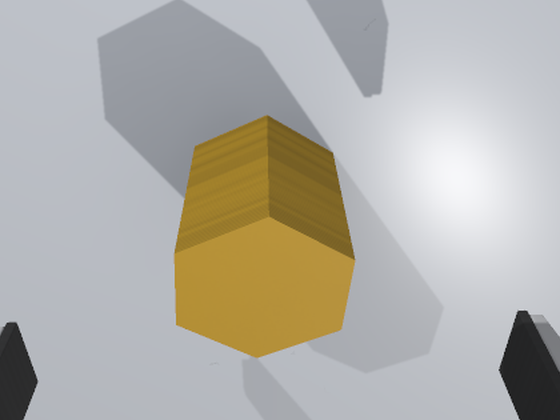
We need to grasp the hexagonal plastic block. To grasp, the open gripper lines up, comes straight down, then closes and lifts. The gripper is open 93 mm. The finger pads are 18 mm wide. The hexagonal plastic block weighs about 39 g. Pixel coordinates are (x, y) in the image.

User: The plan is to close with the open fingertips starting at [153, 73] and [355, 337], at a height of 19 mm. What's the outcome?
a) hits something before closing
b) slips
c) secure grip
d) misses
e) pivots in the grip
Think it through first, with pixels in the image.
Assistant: Way in: clear.
The fingers overlap it by 19 mm from their tips.
Width at the pads: 36 mm
Once gripped, the pads press on it head-on.
Weight: about 39 g
Center of mass: [262, 230], 3 mm horizontally from the middle of where it's gripped
The pads can hold that.
Answer: c
